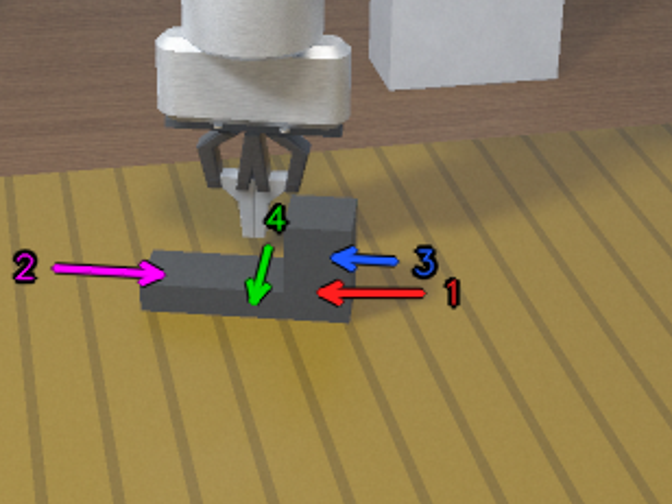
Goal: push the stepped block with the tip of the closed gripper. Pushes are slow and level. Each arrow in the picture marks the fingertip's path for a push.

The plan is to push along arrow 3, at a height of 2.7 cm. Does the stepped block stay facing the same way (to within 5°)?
Yes.

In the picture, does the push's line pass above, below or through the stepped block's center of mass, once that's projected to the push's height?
Through it
